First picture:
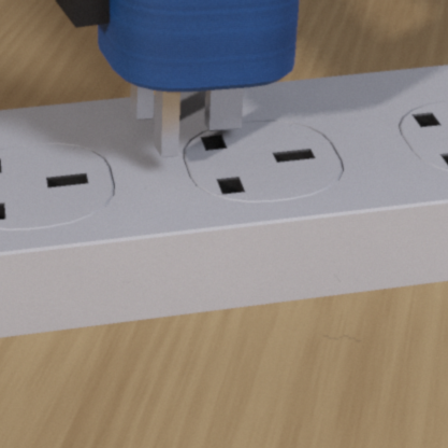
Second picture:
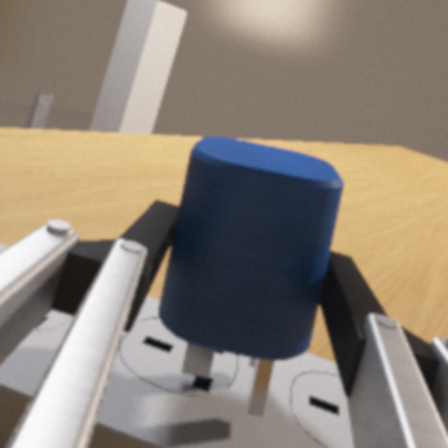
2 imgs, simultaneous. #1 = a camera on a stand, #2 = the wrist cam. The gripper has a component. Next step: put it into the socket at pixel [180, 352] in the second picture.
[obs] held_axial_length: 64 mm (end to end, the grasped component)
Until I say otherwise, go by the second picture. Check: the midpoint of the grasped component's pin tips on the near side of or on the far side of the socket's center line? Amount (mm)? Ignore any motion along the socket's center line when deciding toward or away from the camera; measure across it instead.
12.6 mm to the near side
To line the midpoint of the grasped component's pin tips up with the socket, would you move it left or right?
left
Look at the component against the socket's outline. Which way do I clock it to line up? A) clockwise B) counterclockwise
A
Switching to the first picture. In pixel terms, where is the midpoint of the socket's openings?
(262,158)
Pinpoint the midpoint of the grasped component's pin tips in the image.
(192,130)
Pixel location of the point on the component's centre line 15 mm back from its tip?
(194,70)
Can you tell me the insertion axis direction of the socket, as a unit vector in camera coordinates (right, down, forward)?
[0.02, 0.85, 0.52]
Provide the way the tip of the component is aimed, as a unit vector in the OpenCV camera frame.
[-0.05, 0.88, 0.48]
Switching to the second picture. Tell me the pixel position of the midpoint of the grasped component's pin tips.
(221,378)
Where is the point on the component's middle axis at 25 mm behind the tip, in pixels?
(239,292)
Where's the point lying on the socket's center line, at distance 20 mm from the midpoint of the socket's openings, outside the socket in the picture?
(199,290)
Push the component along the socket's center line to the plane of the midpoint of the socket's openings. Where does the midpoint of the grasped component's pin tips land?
(218,389)
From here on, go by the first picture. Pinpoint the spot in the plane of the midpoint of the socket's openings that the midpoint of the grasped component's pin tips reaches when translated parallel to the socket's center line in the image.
(193,143)
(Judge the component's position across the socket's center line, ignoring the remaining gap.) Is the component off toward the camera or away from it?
away
